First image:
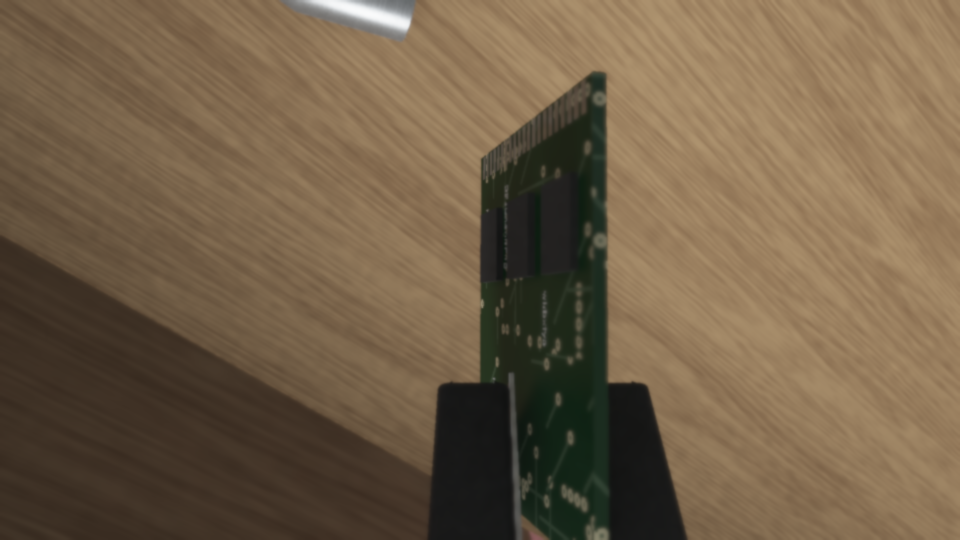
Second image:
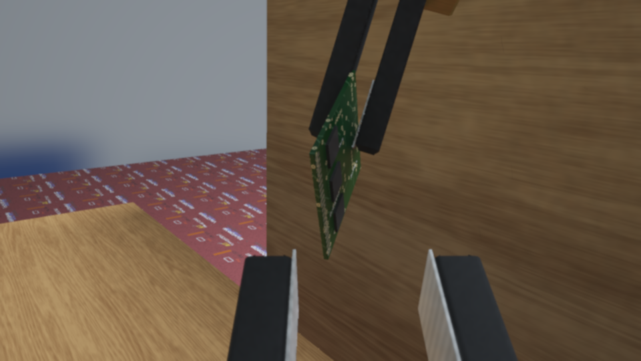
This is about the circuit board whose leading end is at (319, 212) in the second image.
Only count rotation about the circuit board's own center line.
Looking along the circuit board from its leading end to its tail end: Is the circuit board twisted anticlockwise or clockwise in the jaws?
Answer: Anticlockwise
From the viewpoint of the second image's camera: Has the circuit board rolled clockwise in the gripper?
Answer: No
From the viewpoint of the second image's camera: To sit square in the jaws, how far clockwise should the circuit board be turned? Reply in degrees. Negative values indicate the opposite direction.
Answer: 15
